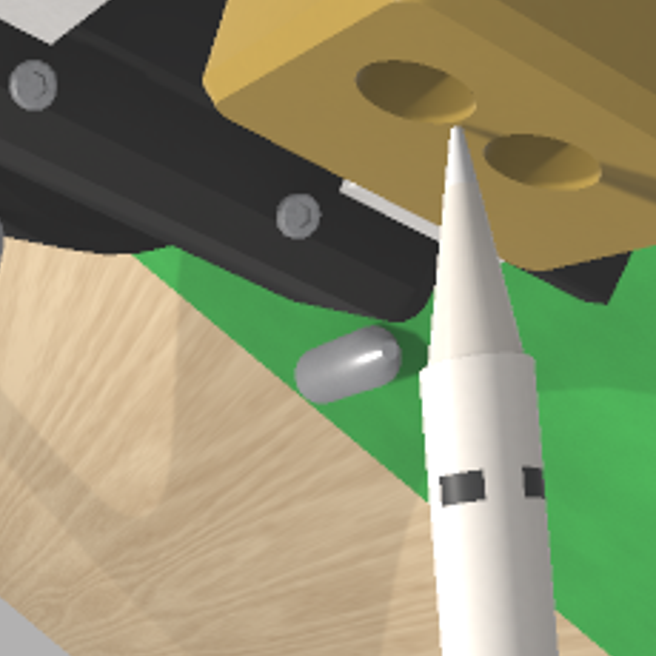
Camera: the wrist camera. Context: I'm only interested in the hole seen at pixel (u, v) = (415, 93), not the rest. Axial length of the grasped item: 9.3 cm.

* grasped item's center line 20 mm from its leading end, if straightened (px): (367, 411)
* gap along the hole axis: 0.3 mm
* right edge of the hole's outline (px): (475, 108)
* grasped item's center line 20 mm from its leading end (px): (480, 423)
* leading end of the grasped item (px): (456, 128)

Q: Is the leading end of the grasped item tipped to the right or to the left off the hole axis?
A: left

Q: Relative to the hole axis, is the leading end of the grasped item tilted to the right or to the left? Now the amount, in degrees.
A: 21.7° left

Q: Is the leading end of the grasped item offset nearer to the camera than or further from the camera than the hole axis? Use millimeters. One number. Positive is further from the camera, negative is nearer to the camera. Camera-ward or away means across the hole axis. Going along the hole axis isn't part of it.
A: 2.9

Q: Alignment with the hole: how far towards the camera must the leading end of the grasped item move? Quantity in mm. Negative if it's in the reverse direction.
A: 2.9

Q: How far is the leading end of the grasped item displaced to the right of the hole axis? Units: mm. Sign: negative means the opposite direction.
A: 3.3

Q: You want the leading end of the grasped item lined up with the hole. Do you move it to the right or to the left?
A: left
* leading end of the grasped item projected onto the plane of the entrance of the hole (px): (458, 124)
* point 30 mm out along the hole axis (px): (277, 528)
